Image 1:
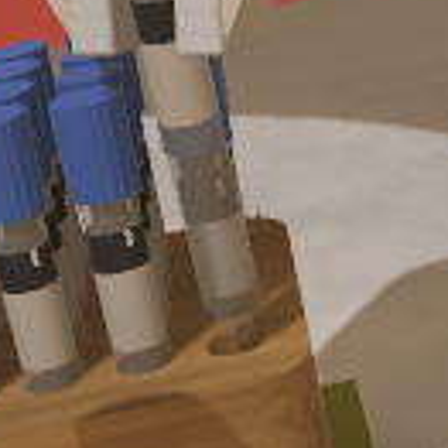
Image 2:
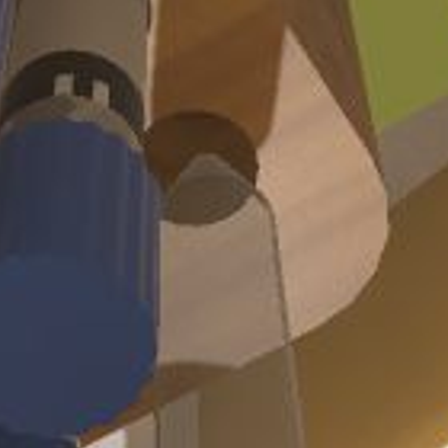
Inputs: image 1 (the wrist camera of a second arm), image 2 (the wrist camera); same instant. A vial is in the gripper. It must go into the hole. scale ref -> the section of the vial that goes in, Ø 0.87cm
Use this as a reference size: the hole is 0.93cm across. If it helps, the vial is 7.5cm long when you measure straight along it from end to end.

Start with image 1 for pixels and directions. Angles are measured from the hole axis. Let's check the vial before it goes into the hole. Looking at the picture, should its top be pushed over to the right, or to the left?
Right

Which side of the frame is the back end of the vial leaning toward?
Left

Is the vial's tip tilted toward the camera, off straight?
No.

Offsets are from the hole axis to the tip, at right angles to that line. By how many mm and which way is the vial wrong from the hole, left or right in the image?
1.0 mm right

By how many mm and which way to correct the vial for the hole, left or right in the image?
1.0 mm left
